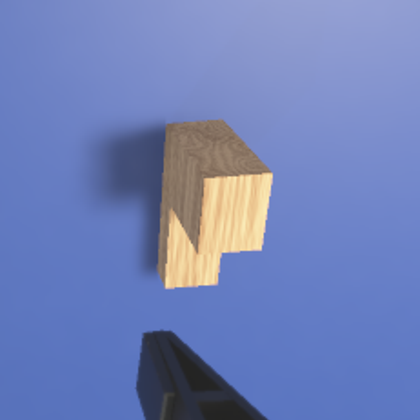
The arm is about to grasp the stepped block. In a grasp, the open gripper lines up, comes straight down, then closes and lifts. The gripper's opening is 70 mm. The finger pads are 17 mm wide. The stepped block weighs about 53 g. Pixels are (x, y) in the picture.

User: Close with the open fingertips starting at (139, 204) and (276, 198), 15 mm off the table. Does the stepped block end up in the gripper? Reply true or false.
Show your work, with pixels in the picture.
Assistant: Way in: clear.
The fingers overlap it by 44 mm from their tips.
Width at the pads: 28 mm
Once gripped, the pads press on it head-on.
Weight: about 53 g
Center of mass: (204, 199), 5 mm horizontally from the middle of where it's gripped
The pads can hold that.
Answer: true
